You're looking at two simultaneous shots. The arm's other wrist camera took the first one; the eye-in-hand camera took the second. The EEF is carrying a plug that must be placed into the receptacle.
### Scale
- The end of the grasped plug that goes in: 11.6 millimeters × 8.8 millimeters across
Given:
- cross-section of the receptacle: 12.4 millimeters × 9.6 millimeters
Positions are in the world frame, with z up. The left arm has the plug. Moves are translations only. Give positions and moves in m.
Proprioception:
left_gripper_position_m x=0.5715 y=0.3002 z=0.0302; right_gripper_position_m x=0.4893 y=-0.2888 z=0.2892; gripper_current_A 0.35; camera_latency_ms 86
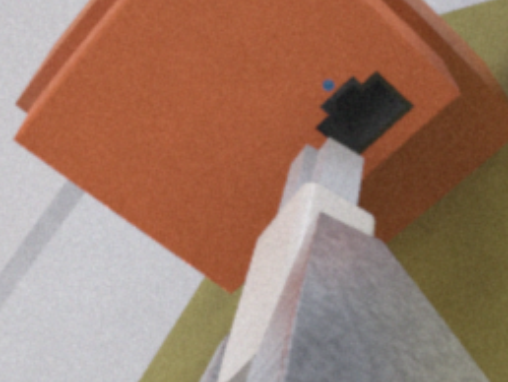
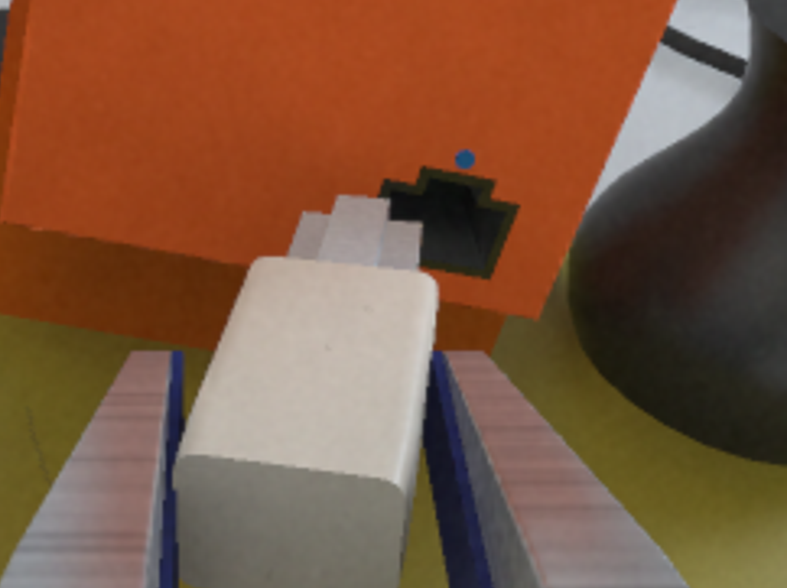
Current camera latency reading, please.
86 ms

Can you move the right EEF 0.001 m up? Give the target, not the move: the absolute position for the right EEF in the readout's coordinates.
x=0.4893 y=-0.2888 z=0.2902
